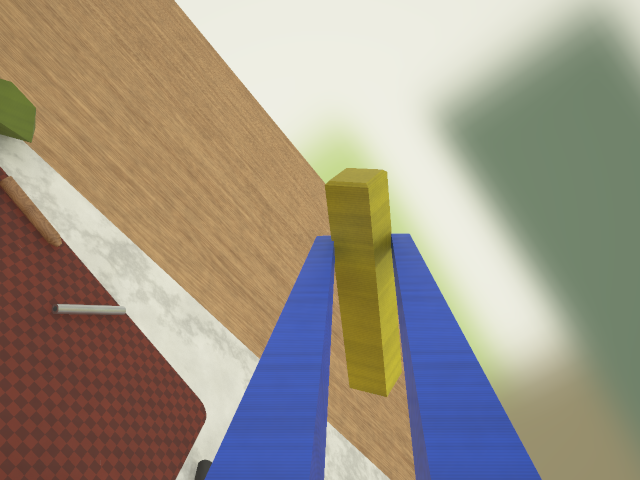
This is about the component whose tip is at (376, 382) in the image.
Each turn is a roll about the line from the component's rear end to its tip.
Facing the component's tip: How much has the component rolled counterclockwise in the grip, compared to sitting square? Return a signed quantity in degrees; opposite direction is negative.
25.2
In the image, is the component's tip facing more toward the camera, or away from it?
Away
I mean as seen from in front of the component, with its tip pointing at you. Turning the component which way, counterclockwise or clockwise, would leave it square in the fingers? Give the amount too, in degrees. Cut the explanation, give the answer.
Clockwise, 25.2 degrees
